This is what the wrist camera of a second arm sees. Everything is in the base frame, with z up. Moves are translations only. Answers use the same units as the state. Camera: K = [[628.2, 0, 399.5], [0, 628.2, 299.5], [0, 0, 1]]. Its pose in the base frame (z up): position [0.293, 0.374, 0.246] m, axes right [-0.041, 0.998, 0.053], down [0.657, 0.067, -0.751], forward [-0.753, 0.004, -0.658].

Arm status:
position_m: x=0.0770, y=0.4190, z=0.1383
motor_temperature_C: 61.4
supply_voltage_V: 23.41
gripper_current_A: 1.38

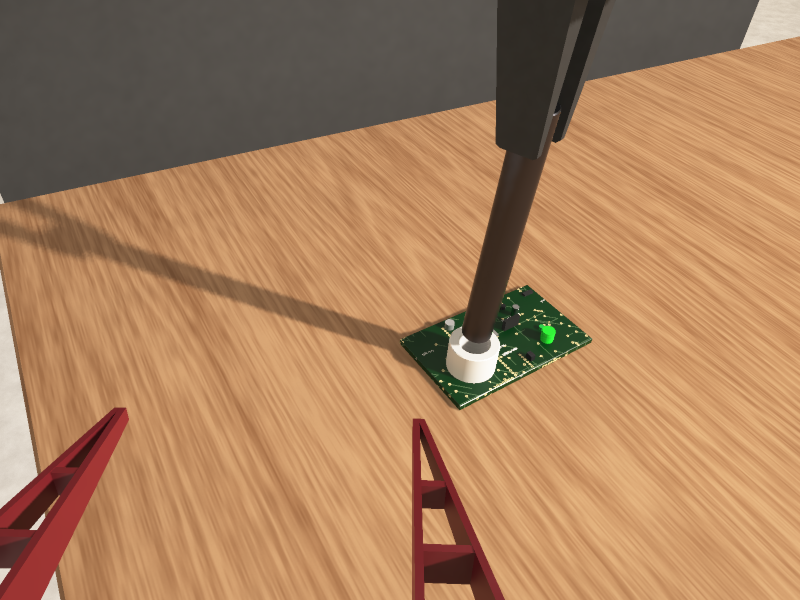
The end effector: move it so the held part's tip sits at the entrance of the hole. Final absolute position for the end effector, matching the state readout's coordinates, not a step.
x=0.0769, y=0.4190, z=0.1304
